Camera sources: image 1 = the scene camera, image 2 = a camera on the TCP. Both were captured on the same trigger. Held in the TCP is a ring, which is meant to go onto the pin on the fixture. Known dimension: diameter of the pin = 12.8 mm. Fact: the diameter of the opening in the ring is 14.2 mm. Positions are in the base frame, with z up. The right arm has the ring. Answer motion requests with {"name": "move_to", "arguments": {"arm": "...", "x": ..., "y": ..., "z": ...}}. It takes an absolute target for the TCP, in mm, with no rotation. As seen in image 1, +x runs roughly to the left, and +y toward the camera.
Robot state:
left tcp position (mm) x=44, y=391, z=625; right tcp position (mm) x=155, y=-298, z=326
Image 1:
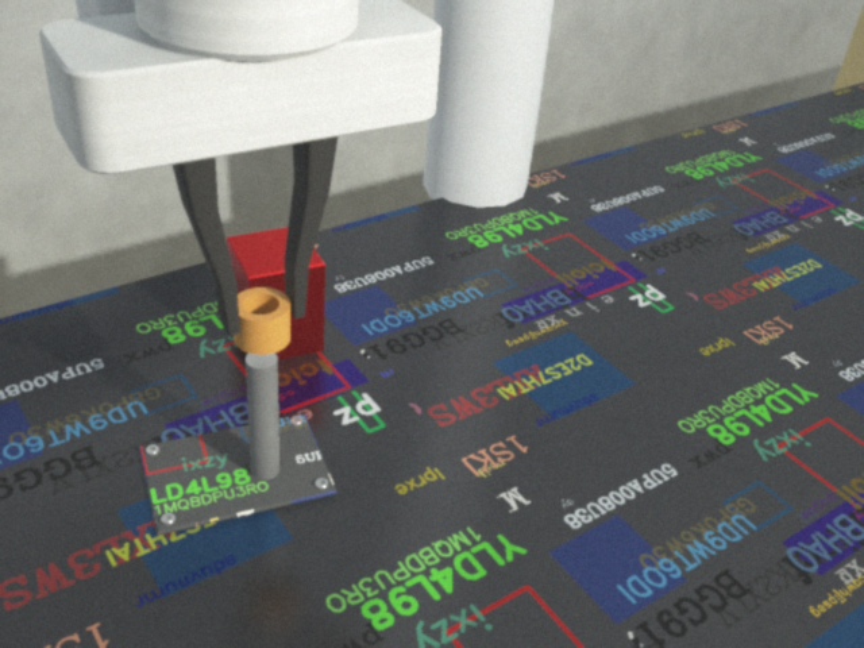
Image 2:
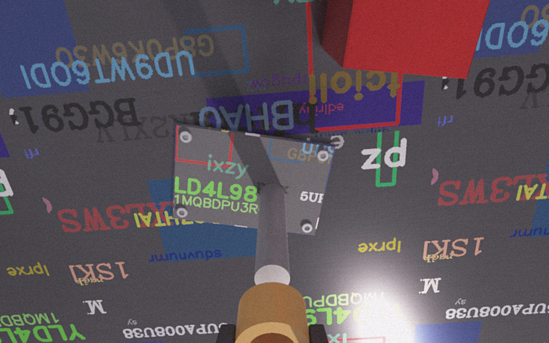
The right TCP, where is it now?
x=155, y=-298, z=326
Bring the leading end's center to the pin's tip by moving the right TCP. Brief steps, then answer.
Now at x=155, y=-298, z=326
Move by x=1, y=-1, z=-12
x: 155 + 1 = 156
y: -298 - 1 = -299
z: 326 - 12 = 314
Final answer: {"name": "move_to", "arguments": {"arm": "right", "x": 156, "y": -299, "z": 314}}
